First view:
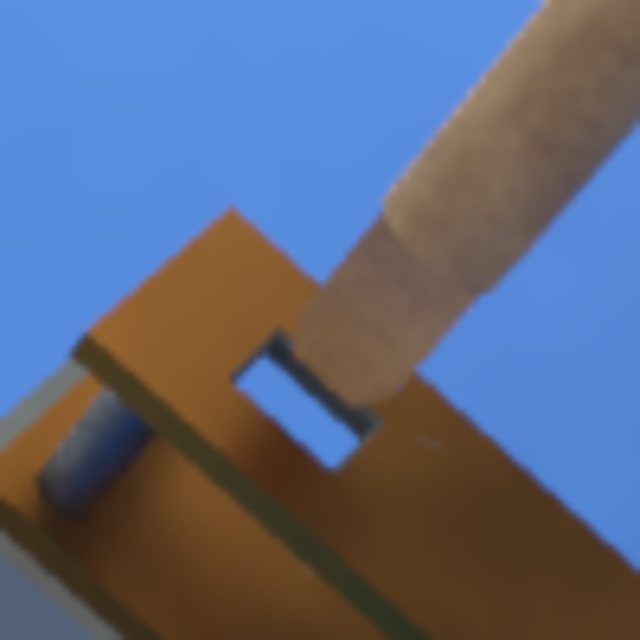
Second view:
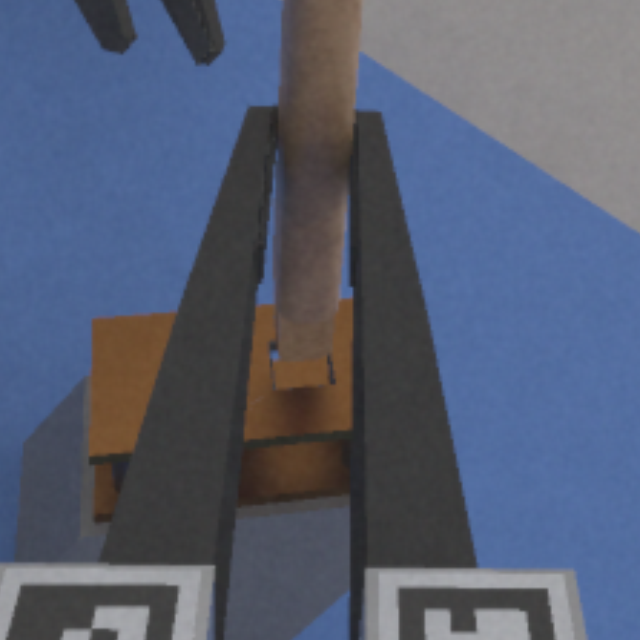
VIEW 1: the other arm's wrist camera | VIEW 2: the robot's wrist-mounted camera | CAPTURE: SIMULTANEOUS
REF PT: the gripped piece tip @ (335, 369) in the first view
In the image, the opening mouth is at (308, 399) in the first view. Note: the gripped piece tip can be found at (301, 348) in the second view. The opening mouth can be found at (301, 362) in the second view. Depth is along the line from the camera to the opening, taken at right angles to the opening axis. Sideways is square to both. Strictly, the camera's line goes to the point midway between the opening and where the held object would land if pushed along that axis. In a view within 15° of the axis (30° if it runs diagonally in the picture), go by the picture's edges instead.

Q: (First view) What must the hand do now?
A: It's lined up and straight, so slide it straight in.
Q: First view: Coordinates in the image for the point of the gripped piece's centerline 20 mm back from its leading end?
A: (501, 173)
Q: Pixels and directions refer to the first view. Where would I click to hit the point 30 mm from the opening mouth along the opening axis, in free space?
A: (557, 103)
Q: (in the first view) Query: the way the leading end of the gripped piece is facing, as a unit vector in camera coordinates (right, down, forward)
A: [-0.57, 0.58, 0.58]
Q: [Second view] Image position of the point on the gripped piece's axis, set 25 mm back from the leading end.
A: (307, 240)
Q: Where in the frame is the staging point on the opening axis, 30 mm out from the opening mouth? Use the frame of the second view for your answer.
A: (309, 233)
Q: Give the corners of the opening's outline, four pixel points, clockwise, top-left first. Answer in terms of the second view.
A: (270, 342), (325, 338), (332, 382), (275, 387)
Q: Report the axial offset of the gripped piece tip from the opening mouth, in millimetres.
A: 3.4
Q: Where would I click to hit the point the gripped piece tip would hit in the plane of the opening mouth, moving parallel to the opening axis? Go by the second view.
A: (300, 362)
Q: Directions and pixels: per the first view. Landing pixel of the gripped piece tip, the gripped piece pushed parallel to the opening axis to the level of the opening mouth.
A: (309, 400)
